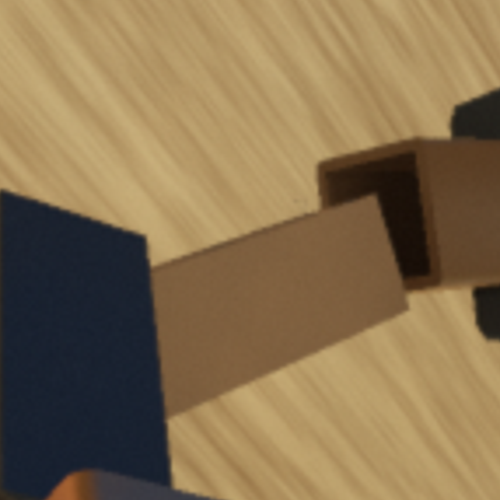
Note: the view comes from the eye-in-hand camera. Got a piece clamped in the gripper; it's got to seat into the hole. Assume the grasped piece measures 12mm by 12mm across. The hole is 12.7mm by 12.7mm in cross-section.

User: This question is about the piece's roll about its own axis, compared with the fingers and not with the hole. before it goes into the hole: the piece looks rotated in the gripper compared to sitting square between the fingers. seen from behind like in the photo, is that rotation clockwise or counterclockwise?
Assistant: clockwise
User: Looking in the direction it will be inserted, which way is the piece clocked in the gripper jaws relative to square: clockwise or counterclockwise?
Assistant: Clockwise
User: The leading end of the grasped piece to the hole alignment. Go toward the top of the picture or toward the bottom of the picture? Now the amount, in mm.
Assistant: Up, 3.9 mm
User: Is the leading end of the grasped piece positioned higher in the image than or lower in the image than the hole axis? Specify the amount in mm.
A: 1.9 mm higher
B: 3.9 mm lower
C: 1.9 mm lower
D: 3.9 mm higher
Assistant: B
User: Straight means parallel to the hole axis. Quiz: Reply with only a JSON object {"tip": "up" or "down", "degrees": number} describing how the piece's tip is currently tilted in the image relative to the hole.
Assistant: {"tip": "up", "degrees": 12}
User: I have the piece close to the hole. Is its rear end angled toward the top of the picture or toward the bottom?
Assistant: Bottom
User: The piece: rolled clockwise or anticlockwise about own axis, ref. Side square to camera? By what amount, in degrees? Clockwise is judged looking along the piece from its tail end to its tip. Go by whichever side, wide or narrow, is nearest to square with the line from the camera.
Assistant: Clockwise, 6 deg
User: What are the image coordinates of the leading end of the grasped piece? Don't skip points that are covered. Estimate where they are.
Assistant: [353, 261]
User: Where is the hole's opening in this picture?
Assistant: [376, 221]
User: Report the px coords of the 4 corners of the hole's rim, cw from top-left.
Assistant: [324, 172], [414, 150], [431, 274], [339, 289]
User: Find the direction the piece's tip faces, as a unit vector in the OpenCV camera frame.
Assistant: [0.77, -0.25, 0.59]
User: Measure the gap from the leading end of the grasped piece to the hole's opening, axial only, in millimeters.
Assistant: 4.4 mm
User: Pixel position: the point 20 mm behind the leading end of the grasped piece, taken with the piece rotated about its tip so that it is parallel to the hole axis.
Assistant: [208, 271]
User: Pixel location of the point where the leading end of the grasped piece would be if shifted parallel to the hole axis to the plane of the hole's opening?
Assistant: [381, 259]
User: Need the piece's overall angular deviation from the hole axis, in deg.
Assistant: 12 deg
